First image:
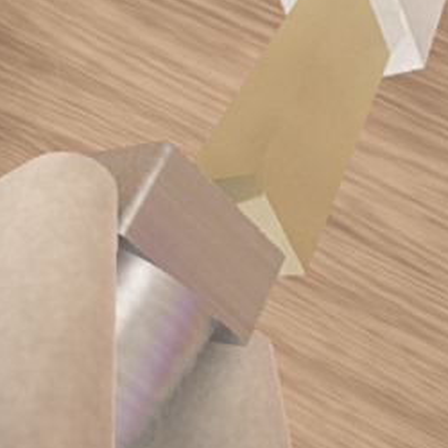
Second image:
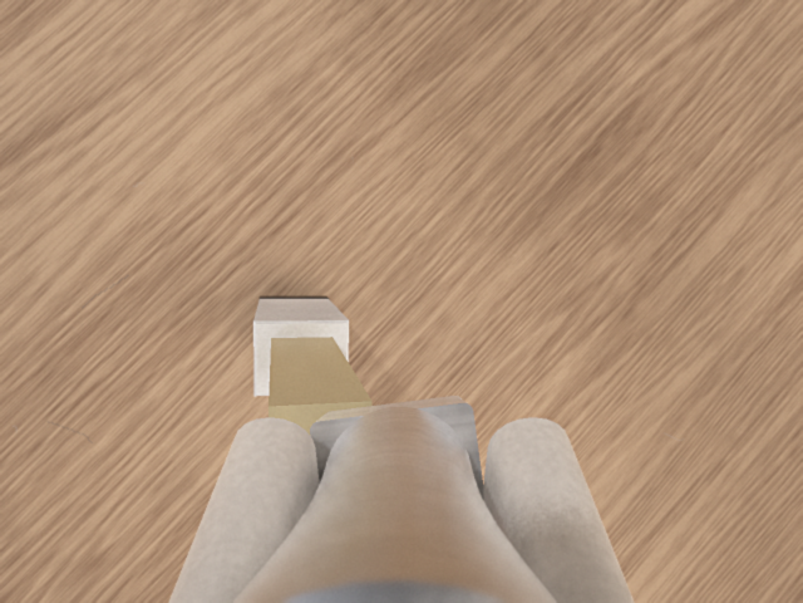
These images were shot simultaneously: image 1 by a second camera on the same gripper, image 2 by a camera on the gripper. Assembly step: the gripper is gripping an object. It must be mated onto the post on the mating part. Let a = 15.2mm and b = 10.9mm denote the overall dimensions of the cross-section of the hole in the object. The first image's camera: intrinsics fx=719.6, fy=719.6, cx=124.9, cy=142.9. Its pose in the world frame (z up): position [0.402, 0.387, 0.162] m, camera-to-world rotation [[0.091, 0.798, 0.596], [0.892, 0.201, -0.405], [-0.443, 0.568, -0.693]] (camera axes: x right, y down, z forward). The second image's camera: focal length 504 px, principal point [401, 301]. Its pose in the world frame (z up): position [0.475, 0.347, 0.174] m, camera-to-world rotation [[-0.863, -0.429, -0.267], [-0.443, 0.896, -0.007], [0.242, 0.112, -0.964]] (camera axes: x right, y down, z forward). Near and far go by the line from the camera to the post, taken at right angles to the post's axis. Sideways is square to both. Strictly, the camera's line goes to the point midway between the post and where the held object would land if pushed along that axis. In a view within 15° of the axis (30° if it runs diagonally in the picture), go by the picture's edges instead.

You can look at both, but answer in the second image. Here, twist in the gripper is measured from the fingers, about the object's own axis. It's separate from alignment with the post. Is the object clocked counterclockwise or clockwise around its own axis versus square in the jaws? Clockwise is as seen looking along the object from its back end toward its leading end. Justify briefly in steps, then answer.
Across its leading end, its midline runs from [328, 466] to [469, 448]
Square in the fingers, that would run from [328, 457] to [469, 457]
So it's rolled about 7° counterclockwise
So: Counterclockwise

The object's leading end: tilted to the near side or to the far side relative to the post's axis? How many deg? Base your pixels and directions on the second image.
17° to the far side

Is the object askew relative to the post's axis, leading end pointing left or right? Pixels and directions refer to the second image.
Right

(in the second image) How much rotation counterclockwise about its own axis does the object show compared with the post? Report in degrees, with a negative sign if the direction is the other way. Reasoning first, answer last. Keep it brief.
Across its leading end, its midline runs from [328, 466] to [469, 448]
Matched to the post, that would run from [328, 457] to [469, 457]
So it's rolled about 7° counterclockwise
So: +7

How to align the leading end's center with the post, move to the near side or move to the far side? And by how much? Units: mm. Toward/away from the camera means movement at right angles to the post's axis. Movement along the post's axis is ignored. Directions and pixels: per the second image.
4.0 mm to the near side
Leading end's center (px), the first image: [183, 203]
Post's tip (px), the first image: [240, 229]
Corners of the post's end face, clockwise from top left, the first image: [177, 185], [254, 173], [305, 274], [229, 278]
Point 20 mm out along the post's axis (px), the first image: [168, 372]
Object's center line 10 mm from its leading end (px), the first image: [137, 290]
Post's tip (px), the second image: [321, 438]
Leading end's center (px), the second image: [398, 457]
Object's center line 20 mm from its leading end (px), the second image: [397, 504]
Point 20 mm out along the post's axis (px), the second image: [339, 513]
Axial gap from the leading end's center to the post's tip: 7.0 mm
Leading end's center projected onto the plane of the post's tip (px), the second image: [387, 437]
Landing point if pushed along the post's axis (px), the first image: [209, 161]
